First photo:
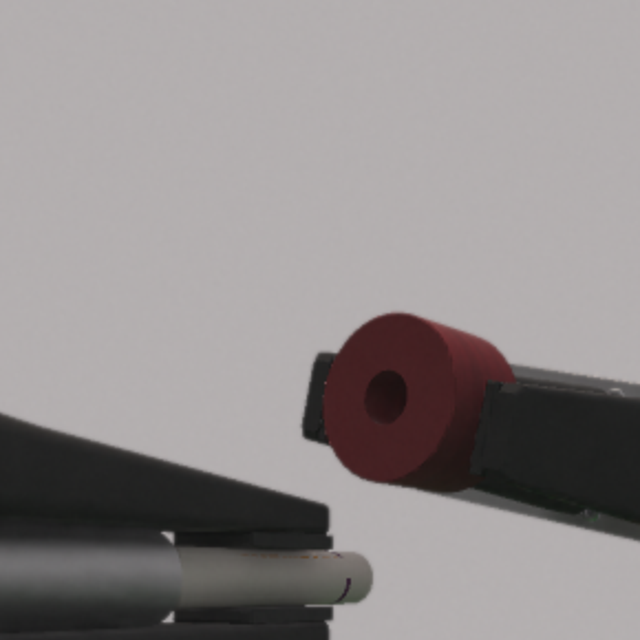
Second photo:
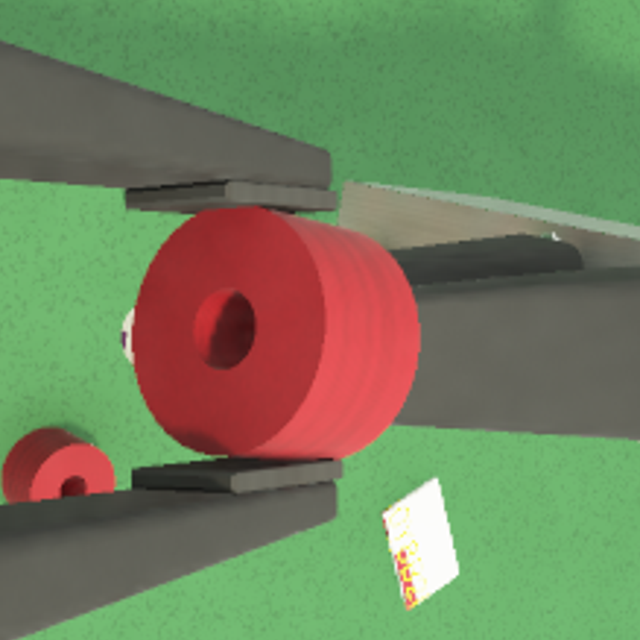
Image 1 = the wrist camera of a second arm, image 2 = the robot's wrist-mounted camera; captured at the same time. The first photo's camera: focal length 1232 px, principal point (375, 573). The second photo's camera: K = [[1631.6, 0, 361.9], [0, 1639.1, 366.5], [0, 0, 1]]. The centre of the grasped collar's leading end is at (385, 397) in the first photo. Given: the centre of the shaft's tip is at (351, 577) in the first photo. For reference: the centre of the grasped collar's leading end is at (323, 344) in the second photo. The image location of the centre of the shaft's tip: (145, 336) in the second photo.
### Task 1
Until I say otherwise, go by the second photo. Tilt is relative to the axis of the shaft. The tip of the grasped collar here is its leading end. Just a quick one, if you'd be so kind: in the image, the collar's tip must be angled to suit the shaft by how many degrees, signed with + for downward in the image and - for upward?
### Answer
-6°
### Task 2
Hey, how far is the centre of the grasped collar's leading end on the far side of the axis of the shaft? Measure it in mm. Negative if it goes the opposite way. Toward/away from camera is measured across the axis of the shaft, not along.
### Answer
-28
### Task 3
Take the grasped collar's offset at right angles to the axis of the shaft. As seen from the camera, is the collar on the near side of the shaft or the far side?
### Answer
near
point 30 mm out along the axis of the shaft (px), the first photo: (449, 578)
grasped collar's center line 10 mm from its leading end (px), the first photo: (425, 407)
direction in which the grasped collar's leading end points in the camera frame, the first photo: [-0.63, -0.04, -0.77]
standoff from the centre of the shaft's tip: 2 mm
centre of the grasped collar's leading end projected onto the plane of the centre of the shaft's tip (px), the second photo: (331, 343)
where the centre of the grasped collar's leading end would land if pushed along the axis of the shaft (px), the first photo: (380, 396)
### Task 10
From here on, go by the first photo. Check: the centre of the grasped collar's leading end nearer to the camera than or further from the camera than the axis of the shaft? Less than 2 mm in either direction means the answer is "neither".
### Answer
neither
